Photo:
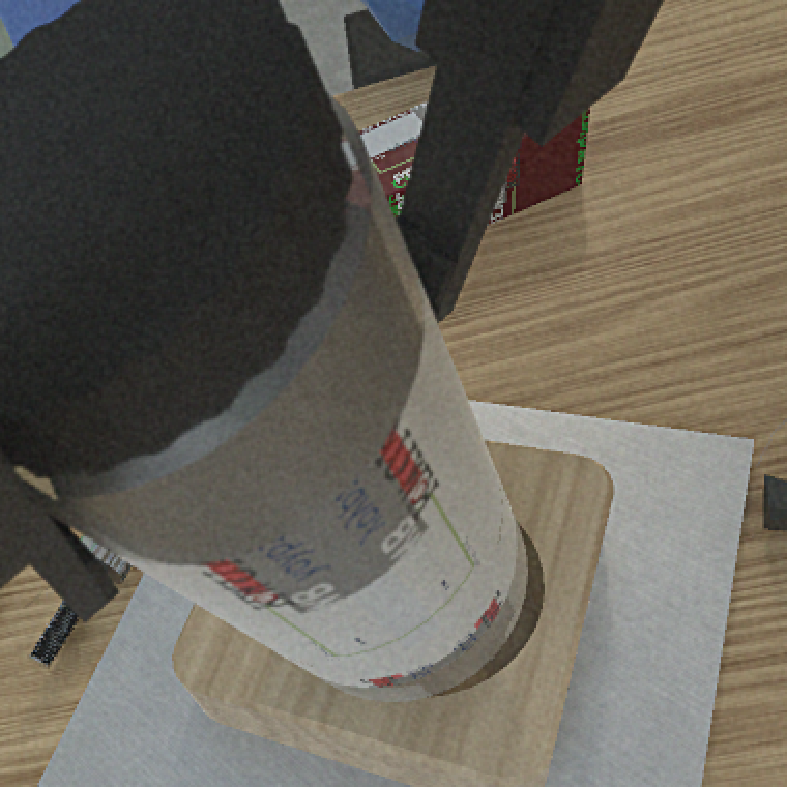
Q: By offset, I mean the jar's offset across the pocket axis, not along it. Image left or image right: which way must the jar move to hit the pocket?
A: Image right

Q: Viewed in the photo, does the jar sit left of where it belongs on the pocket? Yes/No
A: Yes

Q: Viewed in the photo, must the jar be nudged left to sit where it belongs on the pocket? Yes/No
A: No

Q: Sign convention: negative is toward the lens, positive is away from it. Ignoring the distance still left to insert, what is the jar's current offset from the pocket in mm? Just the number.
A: -4.4

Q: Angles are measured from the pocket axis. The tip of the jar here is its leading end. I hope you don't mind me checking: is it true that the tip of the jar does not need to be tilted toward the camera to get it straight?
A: No

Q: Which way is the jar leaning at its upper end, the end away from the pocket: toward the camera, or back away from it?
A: Toward the camera

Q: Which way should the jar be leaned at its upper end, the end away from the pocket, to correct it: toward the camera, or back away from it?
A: Back away from it

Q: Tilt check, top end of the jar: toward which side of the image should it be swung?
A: Right
